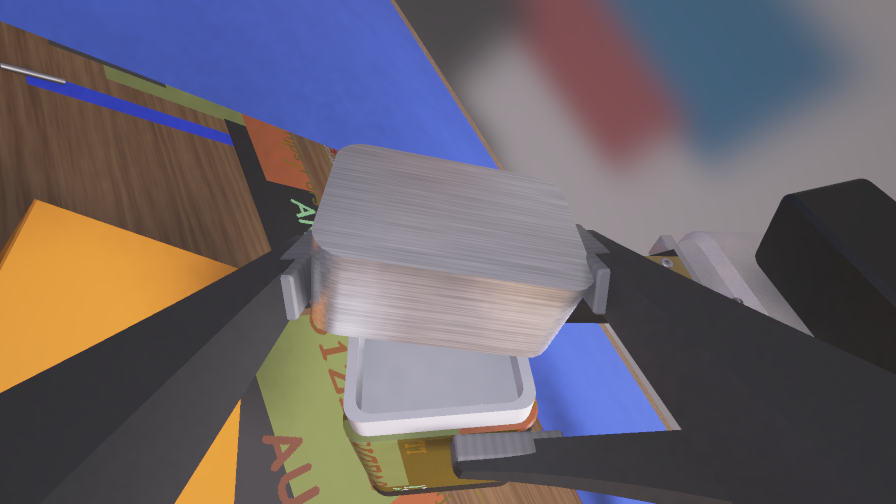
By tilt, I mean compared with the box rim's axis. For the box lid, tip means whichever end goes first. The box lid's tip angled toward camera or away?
toward

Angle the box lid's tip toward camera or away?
away

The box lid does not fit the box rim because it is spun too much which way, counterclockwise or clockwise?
clockwise

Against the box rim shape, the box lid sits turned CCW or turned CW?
CW

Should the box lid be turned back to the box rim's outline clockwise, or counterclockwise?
counterclockwise

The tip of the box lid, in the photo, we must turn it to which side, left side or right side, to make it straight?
right

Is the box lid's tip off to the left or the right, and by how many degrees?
The left, 14°

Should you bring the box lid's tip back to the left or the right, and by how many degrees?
The right, 14°

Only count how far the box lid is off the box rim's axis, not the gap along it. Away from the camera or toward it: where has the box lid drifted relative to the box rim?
Away from it

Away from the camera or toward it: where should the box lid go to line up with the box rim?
Toward it
